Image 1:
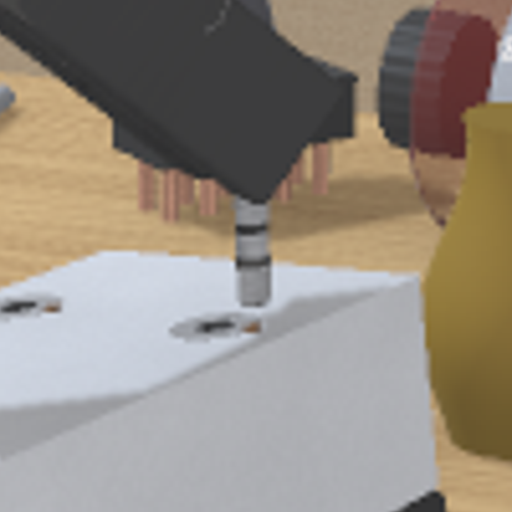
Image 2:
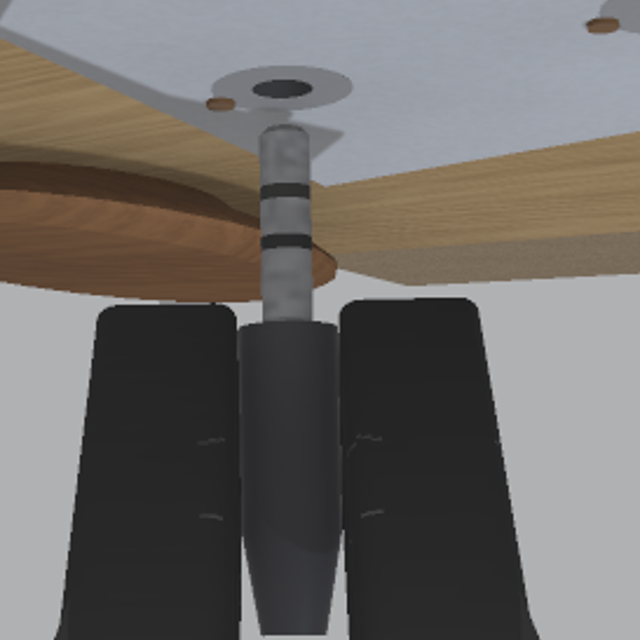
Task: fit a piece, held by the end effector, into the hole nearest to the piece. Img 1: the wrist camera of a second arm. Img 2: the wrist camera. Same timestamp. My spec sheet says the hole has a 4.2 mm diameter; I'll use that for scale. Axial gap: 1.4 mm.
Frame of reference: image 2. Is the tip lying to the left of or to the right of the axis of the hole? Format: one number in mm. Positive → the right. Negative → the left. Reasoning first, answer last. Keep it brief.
Tip at [284, 128], hole at [282, 88]
Gap along the axis ≈ 1.4 mm
Pushed straight in, it lands at [283, 109]
Its miss has a component of 1.0 px to the right
Scale that way ≈ 14.59 px/mm
Offset = 1.0 / 14.59 = 0.1 mm
So: 0.1
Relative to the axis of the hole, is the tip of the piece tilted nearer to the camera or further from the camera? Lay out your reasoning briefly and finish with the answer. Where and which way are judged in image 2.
If it were straight, the piece would be seen about 73° from end-on
It's seen about 76° from end-on
Its tail end leans 76 - 73 = 3° further from the camera, so its tip points nearer to the camera
So: nearer
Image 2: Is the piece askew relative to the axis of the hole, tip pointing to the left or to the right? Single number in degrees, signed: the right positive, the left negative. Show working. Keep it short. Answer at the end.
Tip at [284, 128]
30 mm back along its center line: [292, 561]
If it were straight, that would be at [293, 559]
The difference has a component of 1.4 px to the left
At about 14.82 px/mm, that's 1.4 / 14.82 = 0.1 mm
Its tail end leans asin(0.1 / 30) = 0° that way
So: 0
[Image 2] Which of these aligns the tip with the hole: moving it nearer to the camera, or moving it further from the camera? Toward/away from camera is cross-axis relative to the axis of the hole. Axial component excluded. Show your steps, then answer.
Image 2: tip at [284, 128], hole at [282, 88]
Image 1: tip at [255, 304], hole at [215, 326]
Let g be the gap along the axis, d the offset away from image 2's camera, and s the offset to the right in image 2
s ≈ 0.1 mm
In image 2 it looks 2.8 mm out along the axis: 0.95 g + 0.31 d = 2.8
In image 1 it looks 4.3 mm across the axis (right is positive): 0.94 d - 0.33 s = 4.3
Solving: g = 1.4 mm, d = 4.6 mm
So: nearer
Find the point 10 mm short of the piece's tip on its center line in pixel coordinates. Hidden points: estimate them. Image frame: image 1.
[251, 209]
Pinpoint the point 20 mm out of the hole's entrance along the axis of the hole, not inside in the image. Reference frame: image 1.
[197, 135]
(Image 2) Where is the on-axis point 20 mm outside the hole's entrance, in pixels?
[288, 380]
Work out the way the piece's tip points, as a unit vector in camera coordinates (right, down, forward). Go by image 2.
[-0.02, -0.99, 0.11]
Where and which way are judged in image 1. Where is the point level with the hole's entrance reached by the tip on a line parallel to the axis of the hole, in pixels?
[256, 317]
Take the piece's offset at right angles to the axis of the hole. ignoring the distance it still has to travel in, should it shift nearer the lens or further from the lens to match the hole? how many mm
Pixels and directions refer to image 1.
nearer the lens, 1.6 mm
